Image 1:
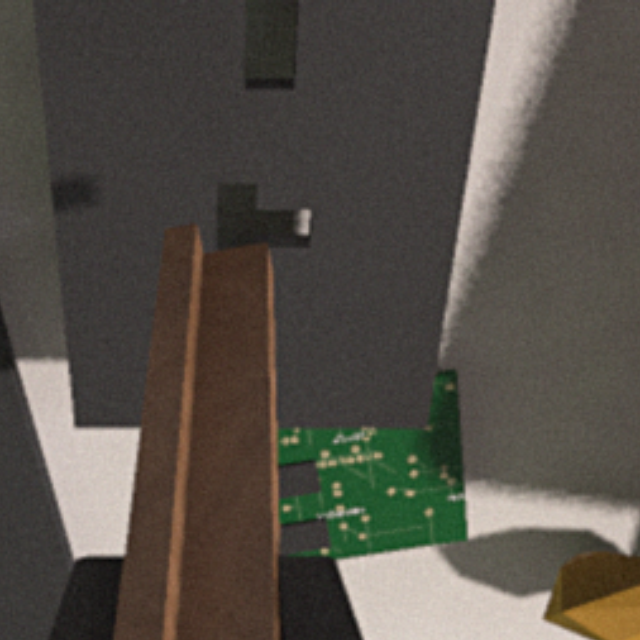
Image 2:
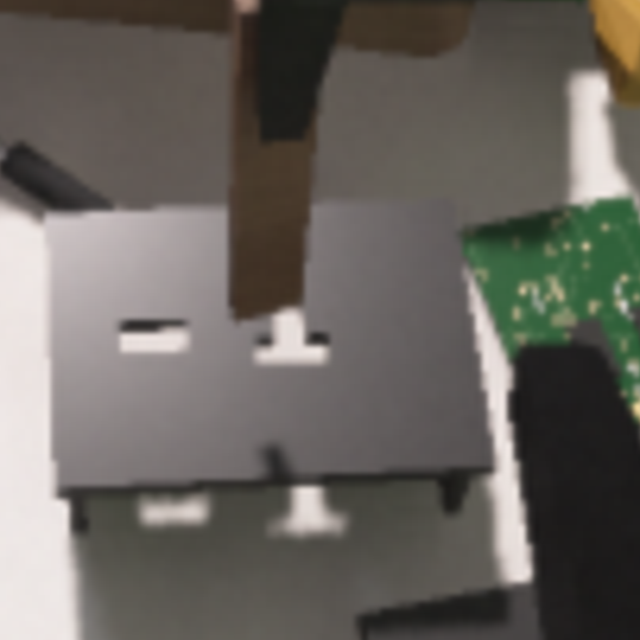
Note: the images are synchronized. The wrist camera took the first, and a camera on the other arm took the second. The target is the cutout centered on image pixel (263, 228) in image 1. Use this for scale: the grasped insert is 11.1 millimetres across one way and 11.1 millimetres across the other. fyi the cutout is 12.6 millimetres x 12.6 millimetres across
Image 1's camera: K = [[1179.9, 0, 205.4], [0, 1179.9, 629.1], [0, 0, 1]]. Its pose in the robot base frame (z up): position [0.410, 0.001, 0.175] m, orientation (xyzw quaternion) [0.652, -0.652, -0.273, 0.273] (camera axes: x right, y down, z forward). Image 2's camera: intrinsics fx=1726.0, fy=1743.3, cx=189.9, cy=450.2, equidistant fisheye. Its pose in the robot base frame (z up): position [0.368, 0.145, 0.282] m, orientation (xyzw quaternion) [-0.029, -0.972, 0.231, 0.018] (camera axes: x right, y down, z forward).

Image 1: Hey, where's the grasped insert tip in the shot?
x=222, y=266
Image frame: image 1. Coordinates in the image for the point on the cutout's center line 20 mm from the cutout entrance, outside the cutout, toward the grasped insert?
x=269, y=306
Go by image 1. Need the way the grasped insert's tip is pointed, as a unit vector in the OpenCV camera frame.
[0.03, -0.69, 0.73]
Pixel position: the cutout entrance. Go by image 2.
x=291, y=329
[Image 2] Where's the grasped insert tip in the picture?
x=258, y=285
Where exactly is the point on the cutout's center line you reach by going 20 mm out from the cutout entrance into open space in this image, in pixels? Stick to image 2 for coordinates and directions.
x=299, y=266
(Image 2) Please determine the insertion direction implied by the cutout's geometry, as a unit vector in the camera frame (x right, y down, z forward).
[-0.02, 0.45, 0.89]
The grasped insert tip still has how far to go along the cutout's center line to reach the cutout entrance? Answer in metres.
0.0240 m
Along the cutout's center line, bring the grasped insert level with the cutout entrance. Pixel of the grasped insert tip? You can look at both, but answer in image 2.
x=250, y=361
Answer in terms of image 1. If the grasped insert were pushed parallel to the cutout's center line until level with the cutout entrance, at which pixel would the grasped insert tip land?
x=220, y=173
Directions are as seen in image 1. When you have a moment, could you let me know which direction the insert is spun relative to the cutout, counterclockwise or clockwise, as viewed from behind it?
Counterclockwise
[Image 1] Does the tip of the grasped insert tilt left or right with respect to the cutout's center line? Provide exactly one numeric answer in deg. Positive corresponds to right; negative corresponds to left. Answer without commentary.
2
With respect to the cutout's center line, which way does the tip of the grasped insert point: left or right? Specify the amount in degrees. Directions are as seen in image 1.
right, 2 deg
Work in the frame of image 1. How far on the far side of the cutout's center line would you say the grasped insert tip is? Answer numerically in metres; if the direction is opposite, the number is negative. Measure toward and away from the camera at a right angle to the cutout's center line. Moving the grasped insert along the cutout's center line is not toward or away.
-0.0079
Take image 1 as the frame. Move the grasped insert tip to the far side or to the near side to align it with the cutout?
far side
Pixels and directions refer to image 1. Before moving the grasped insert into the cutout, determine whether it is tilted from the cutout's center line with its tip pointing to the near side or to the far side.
far side
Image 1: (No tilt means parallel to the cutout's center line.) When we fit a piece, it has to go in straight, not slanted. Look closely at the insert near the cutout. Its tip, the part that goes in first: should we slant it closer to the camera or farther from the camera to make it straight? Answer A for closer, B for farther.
A
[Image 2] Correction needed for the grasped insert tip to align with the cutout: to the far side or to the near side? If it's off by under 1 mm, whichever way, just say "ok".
far side
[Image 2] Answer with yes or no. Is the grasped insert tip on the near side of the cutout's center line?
yes
